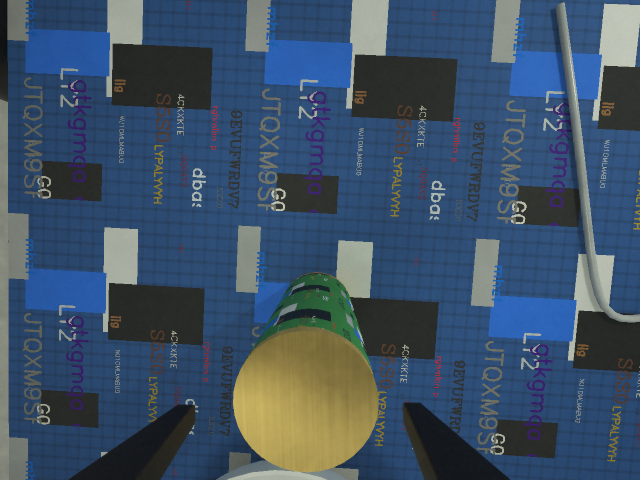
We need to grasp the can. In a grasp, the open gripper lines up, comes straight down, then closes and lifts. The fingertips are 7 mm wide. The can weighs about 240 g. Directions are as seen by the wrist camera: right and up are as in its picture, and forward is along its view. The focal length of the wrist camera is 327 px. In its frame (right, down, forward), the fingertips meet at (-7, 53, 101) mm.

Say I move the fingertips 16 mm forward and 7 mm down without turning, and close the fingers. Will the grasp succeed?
No

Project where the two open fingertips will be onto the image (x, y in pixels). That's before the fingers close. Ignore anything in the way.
(212, 409) and (392, 408)

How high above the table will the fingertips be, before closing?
136 mm

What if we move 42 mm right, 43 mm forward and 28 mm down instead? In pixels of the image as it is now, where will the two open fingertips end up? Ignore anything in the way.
(327, 425) and (474, 424)

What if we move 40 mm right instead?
(324, 413) and (533, 411)

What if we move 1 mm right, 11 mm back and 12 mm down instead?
(185, 476) and (418, 474)

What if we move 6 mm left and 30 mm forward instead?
(208, 373) and (368, 371)

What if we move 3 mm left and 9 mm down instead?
(184, 443) and (391, 442)

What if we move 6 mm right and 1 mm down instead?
(214, 416) and (422, 414)
